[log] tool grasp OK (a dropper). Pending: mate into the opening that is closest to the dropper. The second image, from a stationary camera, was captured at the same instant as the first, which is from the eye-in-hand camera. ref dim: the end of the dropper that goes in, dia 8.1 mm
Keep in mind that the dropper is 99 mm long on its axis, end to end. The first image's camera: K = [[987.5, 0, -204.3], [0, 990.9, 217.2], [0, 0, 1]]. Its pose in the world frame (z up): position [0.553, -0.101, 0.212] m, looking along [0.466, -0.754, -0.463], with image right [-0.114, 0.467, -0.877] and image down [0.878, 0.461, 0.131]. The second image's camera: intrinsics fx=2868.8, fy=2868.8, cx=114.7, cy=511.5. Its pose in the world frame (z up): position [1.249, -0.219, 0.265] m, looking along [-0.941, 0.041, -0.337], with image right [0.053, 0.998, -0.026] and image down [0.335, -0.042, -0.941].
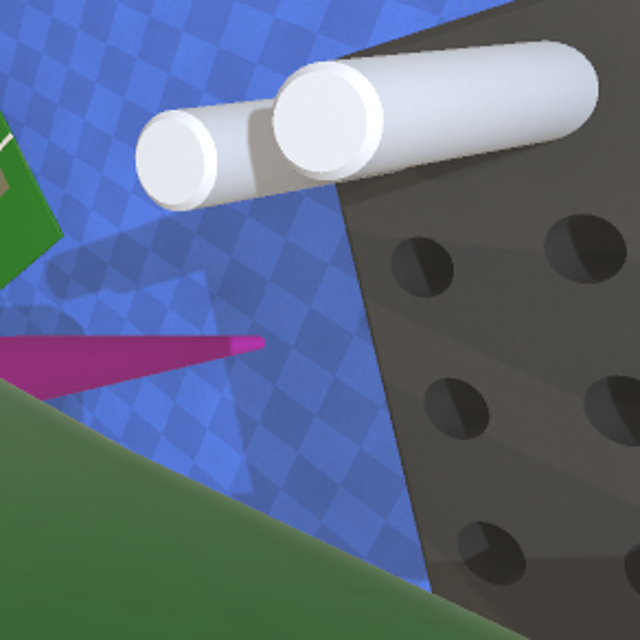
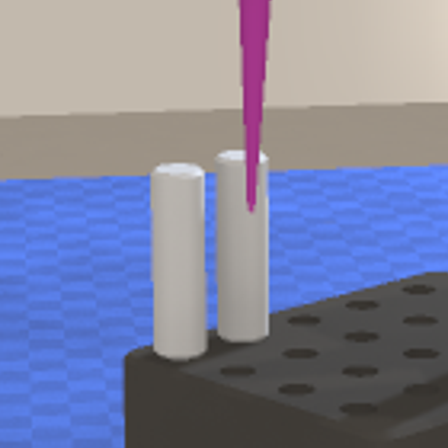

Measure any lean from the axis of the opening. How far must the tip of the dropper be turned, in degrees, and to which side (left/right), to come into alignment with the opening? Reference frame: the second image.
2 degrees, right
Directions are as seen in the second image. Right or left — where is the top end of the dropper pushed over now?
It is pushed over to the right.
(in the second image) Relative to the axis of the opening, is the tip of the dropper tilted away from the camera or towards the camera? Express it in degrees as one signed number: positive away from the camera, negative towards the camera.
-11
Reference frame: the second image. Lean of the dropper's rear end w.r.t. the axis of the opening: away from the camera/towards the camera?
away
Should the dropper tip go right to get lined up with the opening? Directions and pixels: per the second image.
no
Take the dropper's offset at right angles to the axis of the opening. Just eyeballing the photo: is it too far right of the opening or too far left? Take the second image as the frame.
It's too far right.
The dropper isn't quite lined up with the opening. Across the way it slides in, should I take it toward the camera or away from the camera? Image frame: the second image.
away
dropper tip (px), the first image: (258, 342)
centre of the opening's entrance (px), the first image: (421, 267)
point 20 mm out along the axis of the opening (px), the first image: (332, 290)
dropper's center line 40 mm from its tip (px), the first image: (35, 368)
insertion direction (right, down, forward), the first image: [0.88, -0.13, 0.46]
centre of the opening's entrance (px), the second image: (237, 371)
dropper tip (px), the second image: (251, 211)
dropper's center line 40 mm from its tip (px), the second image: (254, 32)
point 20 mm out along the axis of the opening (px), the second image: (236, 287)
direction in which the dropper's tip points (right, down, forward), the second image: [-0.01, 0.99, 0.16]
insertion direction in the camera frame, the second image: [0.03, 0.94, 0.34]
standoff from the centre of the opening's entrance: 38.1 mm
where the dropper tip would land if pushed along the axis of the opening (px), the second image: (252, 372)
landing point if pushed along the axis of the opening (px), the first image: (439, 290)
